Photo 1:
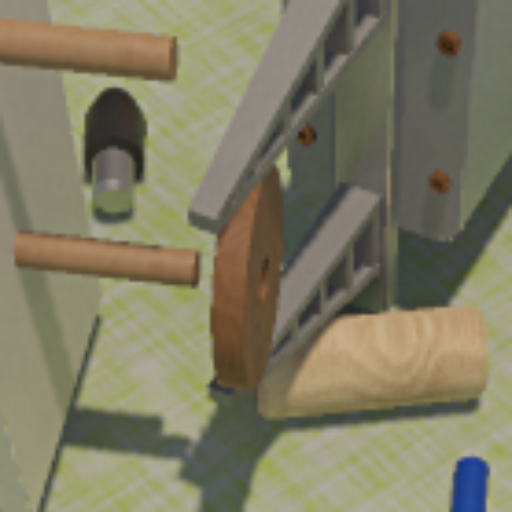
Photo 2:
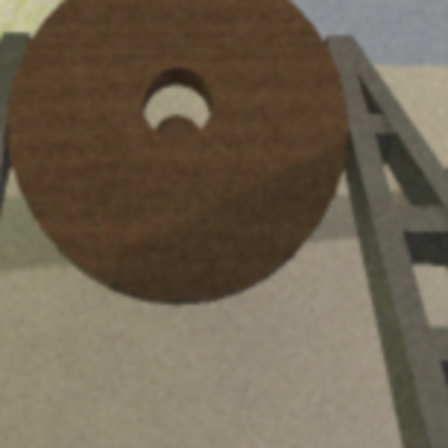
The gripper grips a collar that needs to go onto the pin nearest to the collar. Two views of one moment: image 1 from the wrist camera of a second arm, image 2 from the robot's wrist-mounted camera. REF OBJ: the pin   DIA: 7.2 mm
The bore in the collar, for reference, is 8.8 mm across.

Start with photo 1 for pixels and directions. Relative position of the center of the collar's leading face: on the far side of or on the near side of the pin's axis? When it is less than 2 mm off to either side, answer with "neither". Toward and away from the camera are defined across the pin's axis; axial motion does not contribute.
neither
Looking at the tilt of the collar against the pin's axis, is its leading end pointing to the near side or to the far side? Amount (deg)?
0.1 degrees to the near side
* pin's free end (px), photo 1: (197, 269)
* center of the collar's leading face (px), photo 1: (232, 276)
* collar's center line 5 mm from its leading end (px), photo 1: (257, 279)
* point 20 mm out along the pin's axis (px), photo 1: (296, 280)
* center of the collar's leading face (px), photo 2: (176, 118)
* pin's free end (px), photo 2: (177, 140)
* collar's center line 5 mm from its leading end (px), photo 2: (176, 104)
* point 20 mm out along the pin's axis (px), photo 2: (178, 85)
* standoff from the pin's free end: 7.3 mm
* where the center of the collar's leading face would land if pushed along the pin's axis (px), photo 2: (176, 136)
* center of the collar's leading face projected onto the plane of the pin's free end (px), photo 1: (196, 271)
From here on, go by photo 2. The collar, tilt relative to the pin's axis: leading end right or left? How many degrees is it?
0.2 degrees right
